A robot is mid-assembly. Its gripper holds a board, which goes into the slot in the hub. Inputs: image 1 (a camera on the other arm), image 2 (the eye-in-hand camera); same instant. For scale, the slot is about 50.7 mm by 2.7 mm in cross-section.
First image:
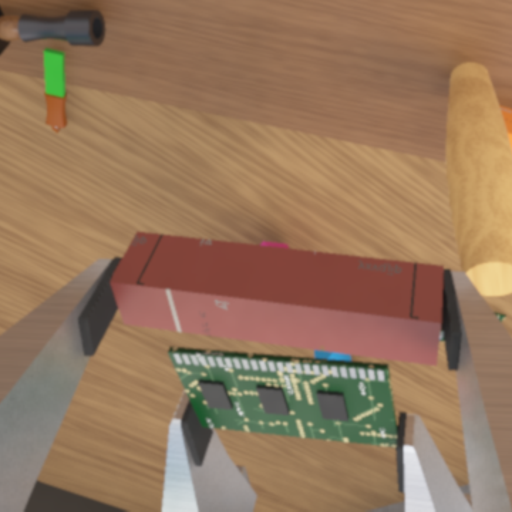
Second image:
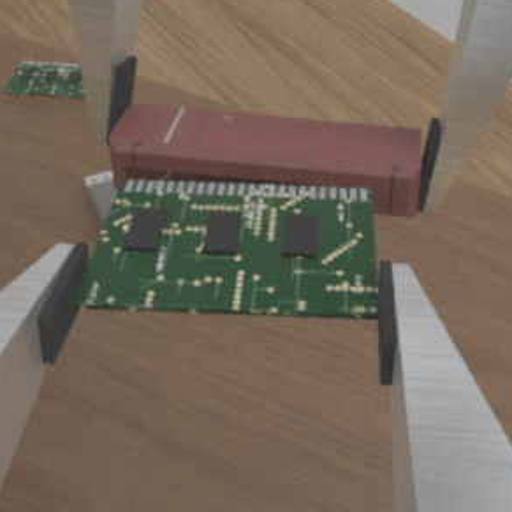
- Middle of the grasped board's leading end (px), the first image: (274, 357)
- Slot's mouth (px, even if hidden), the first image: (266, 317)
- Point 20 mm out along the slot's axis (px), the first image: (274, 369)
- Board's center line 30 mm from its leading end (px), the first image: (296, 428)
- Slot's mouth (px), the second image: (241, 183)
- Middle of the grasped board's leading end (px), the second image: (246, 186)
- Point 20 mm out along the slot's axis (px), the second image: (220, 247)
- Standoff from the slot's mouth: 7.0 mm
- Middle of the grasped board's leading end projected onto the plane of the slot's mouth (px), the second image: (253, 166)
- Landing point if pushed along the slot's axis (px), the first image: (271, 338)

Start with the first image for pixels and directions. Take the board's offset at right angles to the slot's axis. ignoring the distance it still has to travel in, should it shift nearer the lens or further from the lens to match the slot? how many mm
further from the lens, 5.3 mm

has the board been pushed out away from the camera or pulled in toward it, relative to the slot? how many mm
pulled in toward the camera, 5.3 mm

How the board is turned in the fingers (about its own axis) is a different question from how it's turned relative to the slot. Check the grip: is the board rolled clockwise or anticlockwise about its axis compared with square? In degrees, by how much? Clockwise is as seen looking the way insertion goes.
Anticlockwise, 0.1°

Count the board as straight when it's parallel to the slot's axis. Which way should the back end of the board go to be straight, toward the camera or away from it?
Away from the camera, by 1.7°.

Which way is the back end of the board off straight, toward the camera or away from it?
Toward the camera, by 1.7°.

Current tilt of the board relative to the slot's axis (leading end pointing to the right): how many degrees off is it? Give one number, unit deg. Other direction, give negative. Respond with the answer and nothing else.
-5.3
